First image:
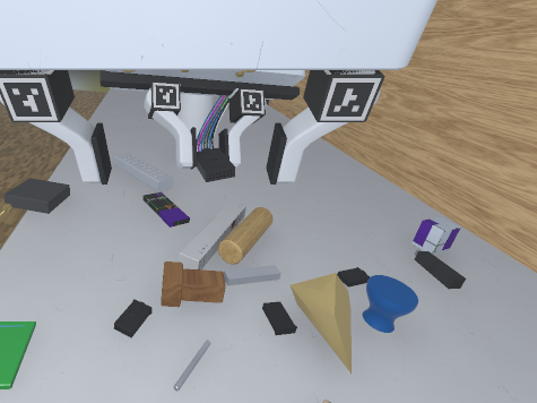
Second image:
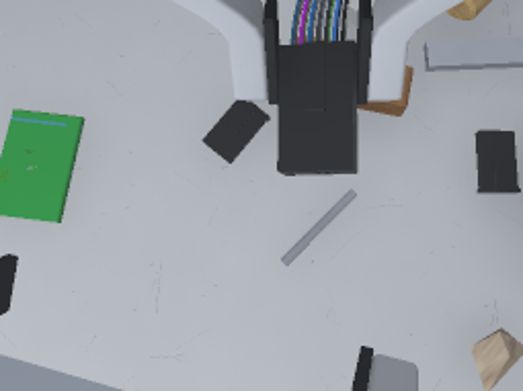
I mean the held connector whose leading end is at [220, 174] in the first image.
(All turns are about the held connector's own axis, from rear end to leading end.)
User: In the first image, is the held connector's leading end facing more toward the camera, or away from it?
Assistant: toward

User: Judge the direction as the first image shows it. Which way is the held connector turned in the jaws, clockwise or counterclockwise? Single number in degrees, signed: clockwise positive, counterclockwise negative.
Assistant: -12
